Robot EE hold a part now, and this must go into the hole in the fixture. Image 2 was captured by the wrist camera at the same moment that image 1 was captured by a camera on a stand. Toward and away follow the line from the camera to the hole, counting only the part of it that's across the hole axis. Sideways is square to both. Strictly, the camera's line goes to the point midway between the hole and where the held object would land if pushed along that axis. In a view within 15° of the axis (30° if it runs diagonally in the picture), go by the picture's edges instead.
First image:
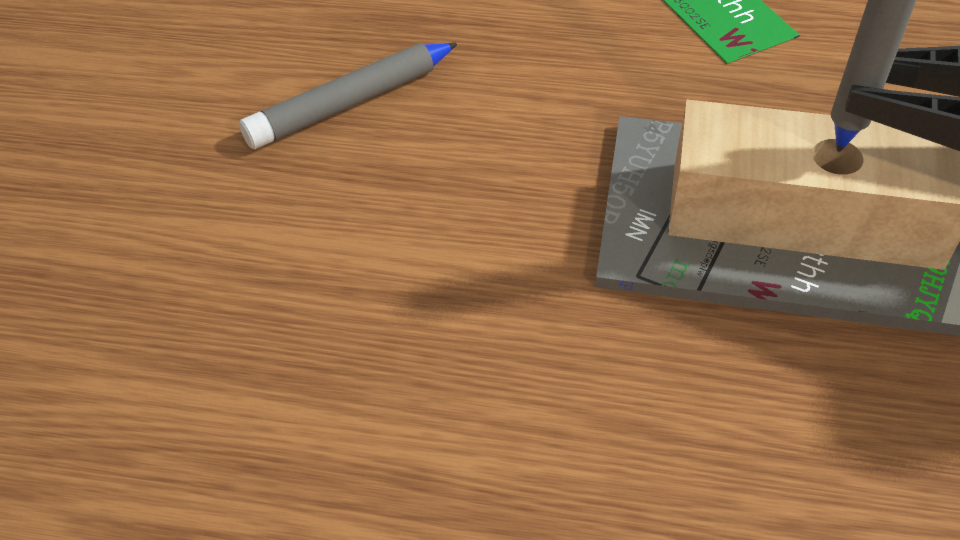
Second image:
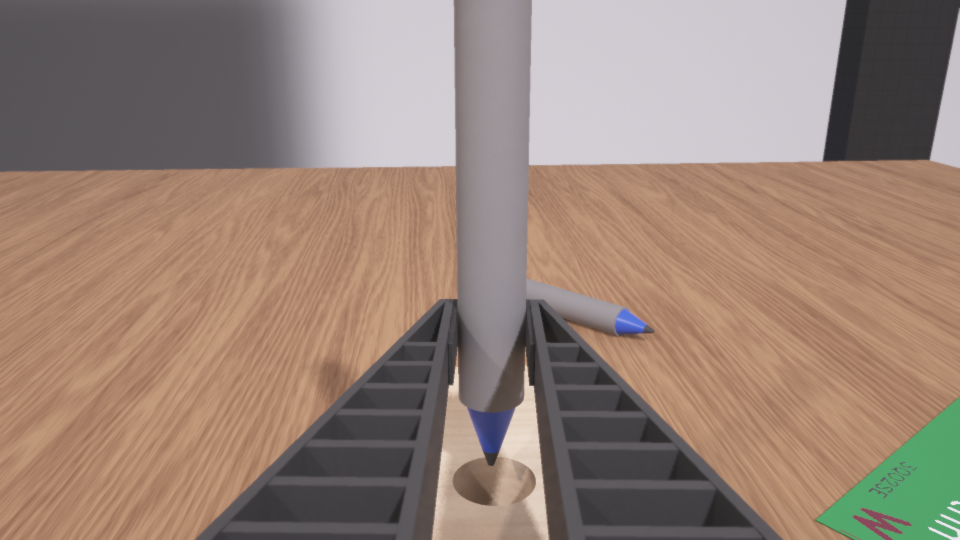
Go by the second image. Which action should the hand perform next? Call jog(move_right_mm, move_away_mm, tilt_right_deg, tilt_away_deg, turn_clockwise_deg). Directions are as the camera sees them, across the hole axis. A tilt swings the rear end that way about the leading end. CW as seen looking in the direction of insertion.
jog(0.7, -0.5, 0, 0, 0)
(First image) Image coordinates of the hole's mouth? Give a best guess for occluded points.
[837, 156]
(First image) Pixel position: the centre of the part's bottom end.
[838, 150]
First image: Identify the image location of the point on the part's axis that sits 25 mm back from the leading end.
[856, 99]
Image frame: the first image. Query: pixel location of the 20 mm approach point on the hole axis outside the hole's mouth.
[851, 116]
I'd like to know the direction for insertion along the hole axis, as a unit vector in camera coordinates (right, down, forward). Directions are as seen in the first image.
[0.02, 0.63, 0.78]
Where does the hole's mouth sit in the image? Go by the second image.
[494, 480]
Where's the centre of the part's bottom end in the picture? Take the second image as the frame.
[491, 464]
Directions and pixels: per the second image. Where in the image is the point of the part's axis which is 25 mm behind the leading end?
[491, 360]
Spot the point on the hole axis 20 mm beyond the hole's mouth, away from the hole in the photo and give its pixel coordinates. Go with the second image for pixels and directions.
[494, 398]
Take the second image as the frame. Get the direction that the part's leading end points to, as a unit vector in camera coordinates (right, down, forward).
[0.00, 0.95, 0.31]
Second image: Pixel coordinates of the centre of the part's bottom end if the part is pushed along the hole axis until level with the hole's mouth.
[491, 478]
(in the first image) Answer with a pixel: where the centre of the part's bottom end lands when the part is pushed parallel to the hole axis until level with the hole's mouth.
[836, 157]
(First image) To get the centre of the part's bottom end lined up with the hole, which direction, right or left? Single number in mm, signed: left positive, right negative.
-0.3
